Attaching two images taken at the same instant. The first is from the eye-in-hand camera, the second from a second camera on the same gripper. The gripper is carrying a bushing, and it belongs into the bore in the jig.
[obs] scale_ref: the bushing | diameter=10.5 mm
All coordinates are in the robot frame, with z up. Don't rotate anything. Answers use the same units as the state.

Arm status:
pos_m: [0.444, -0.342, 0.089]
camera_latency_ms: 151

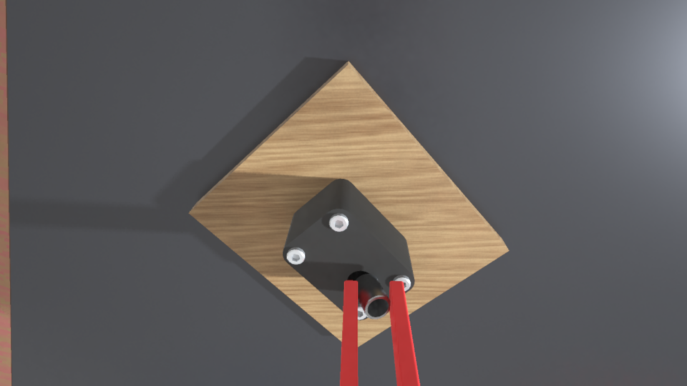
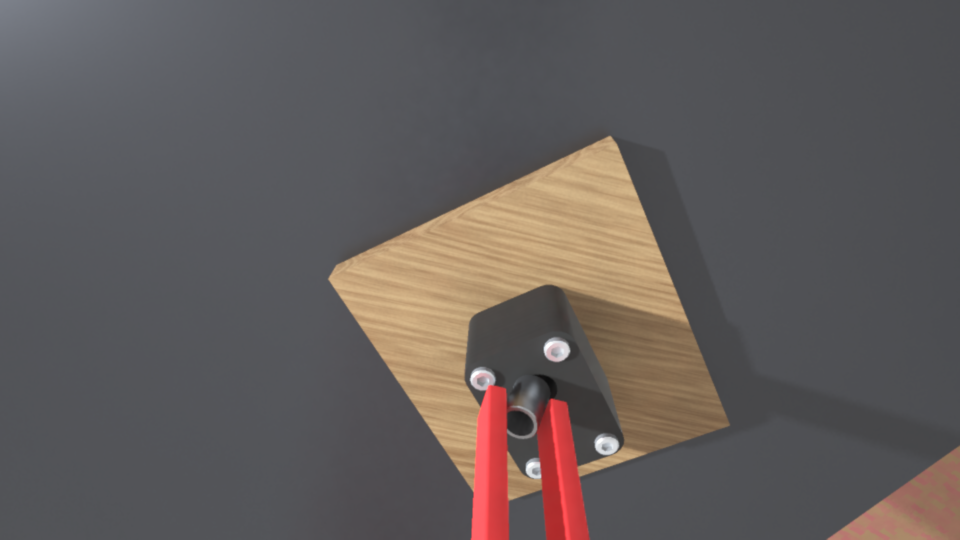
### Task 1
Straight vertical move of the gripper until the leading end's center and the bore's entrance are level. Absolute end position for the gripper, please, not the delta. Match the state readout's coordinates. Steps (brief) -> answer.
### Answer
Now at [0.444, -0.342, 0.089]
Move by [0.000, 0.000, -0.002]
x: 0.444 + 0.000 = 0.444
y: -0.342 + 0.000 = -0.342
z: 0.089 - 0.002 = 0.087
=> [0.444, -0.342, 0.087]
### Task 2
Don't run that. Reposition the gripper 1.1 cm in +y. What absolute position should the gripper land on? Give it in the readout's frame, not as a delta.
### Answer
[0.444, -0.331, 0.089]
